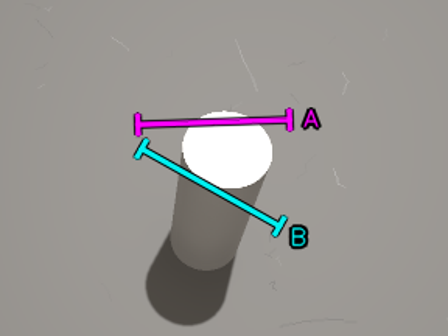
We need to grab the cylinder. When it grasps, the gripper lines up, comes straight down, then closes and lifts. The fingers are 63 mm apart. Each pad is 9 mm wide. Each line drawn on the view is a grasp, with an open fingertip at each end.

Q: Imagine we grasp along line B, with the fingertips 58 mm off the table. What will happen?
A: It's held firmly, and lifts cleanly.
